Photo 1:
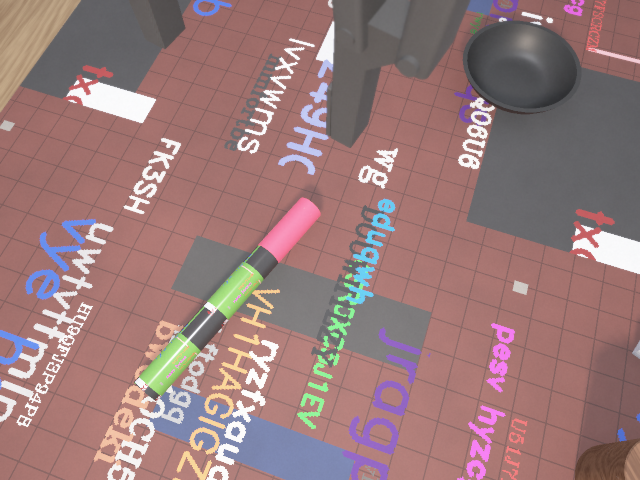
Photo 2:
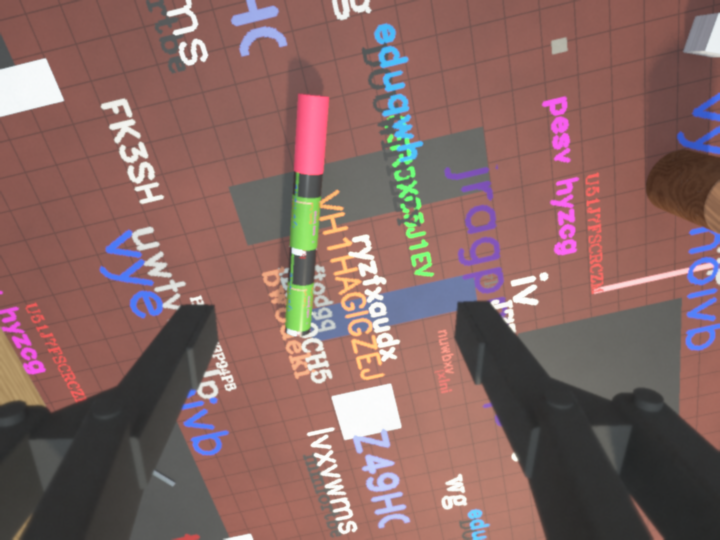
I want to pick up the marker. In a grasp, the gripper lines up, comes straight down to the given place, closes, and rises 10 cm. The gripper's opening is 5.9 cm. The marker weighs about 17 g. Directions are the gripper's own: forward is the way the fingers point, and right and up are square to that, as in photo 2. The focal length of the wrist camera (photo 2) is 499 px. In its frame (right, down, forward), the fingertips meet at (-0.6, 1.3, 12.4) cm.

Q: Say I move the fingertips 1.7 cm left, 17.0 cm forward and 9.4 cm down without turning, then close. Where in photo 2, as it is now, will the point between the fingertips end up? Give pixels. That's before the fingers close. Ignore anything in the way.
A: (310, 327)

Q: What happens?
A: It's held firmly, and lifts cleanly.

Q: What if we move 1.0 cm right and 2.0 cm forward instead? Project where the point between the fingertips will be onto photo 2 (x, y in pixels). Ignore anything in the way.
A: (371, 287)

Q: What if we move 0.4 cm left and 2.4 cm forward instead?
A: (323, 283)

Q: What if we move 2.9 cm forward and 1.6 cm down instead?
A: (337, 322)

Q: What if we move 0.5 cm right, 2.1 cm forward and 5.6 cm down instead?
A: (353, 441)
